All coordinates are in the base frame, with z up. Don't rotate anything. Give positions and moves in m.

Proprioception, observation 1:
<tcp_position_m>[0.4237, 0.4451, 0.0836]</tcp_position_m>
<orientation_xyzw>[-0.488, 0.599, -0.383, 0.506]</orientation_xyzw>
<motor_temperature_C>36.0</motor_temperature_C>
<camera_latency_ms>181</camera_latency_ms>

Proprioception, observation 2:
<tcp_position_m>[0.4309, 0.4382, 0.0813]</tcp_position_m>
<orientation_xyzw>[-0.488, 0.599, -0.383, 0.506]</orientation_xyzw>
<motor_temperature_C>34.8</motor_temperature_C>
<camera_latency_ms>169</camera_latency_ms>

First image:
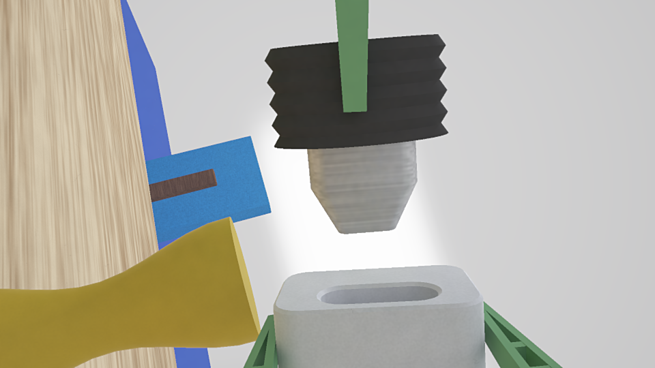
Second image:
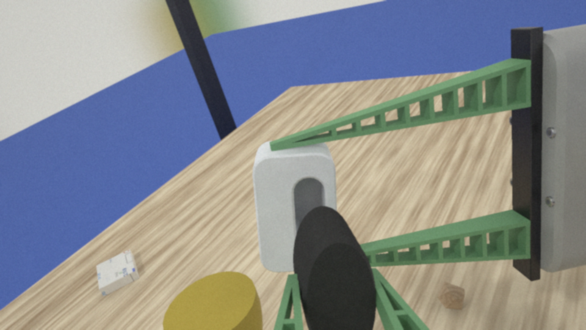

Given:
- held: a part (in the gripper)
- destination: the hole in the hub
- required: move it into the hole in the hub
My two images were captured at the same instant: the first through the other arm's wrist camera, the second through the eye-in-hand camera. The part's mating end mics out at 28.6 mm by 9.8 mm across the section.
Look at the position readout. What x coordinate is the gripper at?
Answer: 0.4309

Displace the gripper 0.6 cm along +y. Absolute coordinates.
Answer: [0.4309, 0.4442, 0.0813]

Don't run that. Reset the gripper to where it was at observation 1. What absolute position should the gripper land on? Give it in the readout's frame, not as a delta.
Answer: [0.4237, 0.4451, 0.0836]
